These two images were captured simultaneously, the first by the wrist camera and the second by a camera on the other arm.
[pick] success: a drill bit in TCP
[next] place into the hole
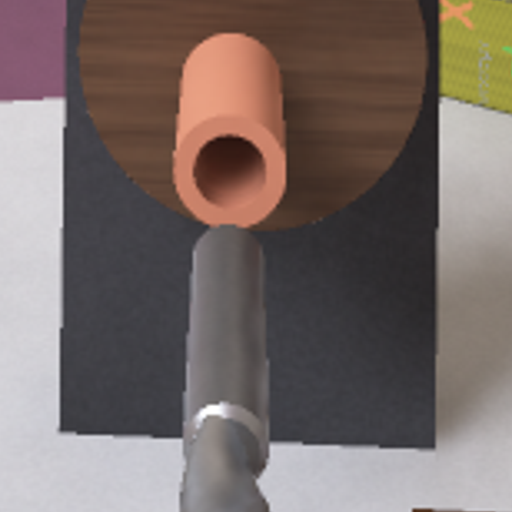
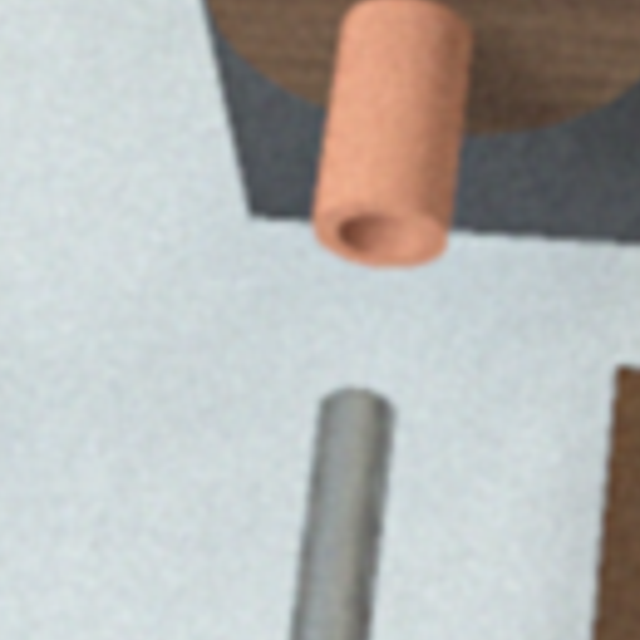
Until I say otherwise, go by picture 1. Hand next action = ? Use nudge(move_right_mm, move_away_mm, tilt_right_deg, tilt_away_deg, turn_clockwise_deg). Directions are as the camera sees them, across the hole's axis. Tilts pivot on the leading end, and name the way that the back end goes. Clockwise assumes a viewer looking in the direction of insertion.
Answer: nudge(0.0, -0.1, 0, 0, 0)
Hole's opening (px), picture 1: x=230, y=171
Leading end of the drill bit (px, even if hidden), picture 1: x=228, y=256
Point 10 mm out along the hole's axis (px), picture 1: x=229, y=220
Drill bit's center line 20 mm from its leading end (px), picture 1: x=226, y=387
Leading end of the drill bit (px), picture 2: x=358, y=401
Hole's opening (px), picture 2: x=380, y=236
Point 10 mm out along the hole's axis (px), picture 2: x=367, y=335
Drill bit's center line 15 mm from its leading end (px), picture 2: x=338, y=562
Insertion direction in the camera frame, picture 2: [0.07, -0.85, 0.52]
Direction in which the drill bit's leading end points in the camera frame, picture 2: [0.07, -0.85, 0.52]
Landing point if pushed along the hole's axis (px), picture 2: x=380, y=237
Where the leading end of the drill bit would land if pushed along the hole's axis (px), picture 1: x=229, y=173
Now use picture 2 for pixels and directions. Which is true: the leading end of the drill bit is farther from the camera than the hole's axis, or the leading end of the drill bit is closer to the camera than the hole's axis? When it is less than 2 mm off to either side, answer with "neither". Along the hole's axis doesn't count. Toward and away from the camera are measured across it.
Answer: neither
